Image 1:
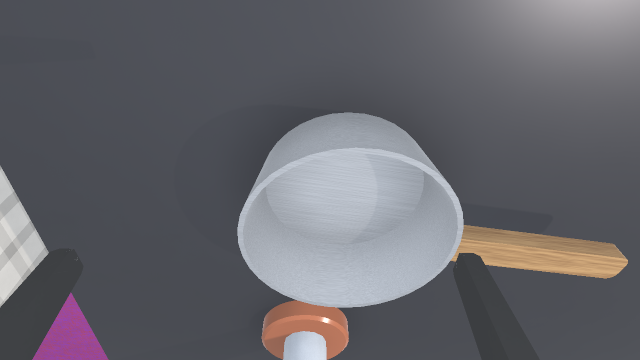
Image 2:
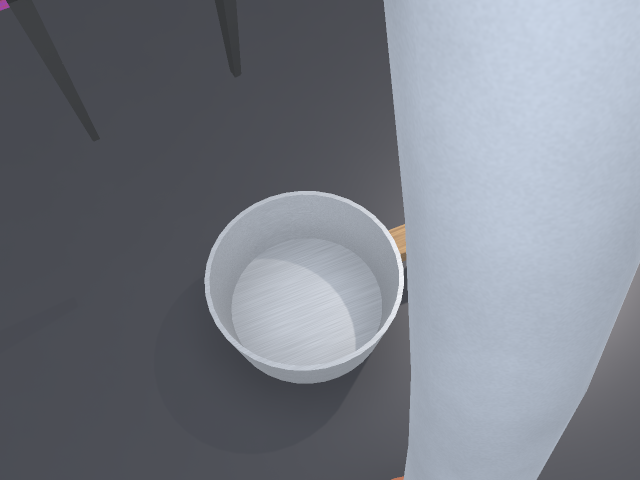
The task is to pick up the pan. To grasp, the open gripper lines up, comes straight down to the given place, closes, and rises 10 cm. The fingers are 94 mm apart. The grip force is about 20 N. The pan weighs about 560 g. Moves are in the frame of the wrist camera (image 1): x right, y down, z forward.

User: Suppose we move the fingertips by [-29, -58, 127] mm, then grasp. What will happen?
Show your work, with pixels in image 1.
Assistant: Open fingertips: [169, 114] and [329, 117]
Their height above the table: 25 mm
Way in: a finger hits the pan at [337, 149].
Answer: A finger hits the pan on the way in.
